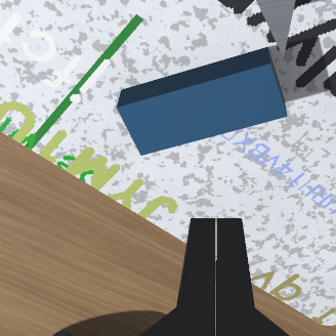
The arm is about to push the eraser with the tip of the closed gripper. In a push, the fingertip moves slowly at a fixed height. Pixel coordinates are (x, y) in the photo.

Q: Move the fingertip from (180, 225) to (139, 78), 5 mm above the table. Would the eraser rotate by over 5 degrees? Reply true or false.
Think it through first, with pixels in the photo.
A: In the photo, it goes mostly up.
The center of mass is at (202, 102).
The push's line passes left of the center of mass.
Pushing up, left of the center of mass, turns it clockwise.
Answer: true
